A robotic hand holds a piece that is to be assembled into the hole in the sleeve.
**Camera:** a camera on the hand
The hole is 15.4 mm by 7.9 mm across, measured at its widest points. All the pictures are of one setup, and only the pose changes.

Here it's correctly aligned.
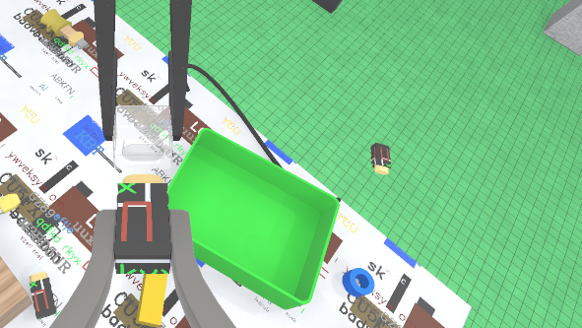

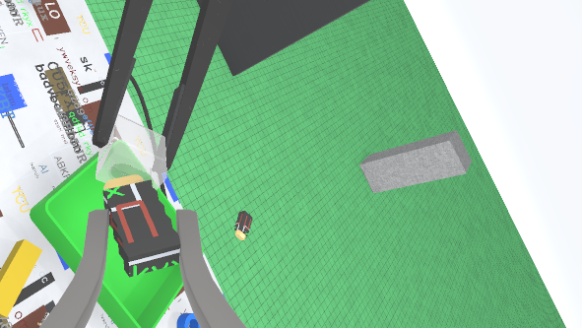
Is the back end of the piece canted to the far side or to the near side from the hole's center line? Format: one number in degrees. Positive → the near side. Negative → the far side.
4
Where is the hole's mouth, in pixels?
[131, 177]
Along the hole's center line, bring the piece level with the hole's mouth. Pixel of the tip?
[123, 174]

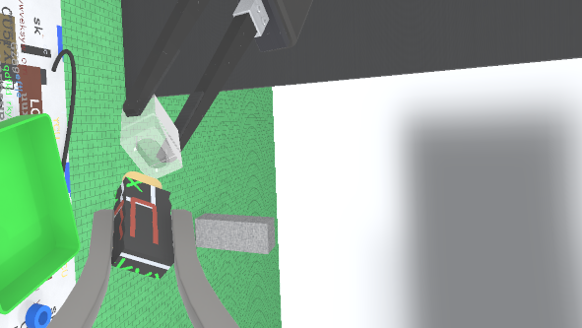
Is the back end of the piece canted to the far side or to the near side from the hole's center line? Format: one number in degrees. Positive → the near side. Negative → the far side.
0
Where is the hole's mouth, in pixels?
[152, 155]
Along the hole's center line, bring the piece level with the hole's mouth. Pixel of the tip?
[142, 159]

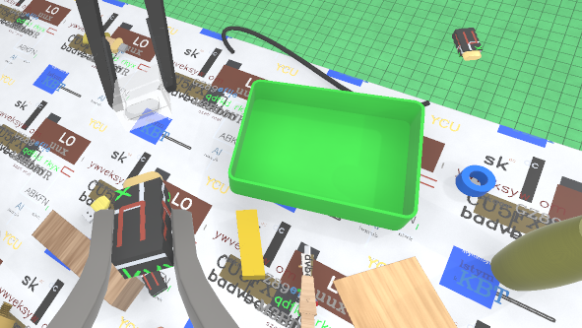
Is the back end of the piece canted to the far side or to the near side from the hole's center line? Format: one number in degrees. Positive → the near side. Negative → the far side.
0
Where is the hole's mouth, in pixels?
[142, 111]
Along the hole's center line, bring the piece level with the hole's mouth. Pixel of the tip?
[142, 111]

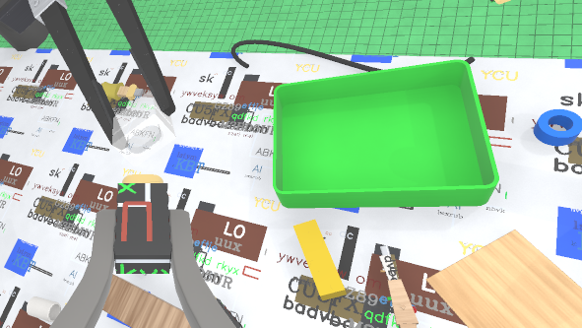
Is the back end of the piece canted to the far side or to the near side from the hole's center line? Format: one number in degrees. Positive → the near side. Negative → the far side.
-7
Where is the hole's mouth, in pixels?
[144, 141]
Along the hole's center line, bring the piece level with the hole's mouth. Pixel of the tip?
[139, 140]

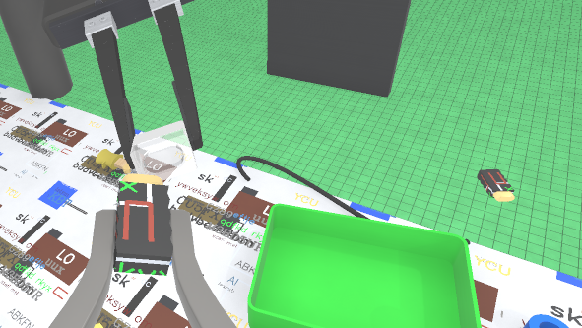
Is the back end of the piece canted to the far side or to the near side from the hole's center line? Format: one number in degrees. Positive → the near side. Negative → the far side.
-22
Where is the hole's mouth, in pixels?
[163, 161]
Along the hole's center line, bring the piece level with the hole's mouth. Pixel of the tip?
[144, 168]
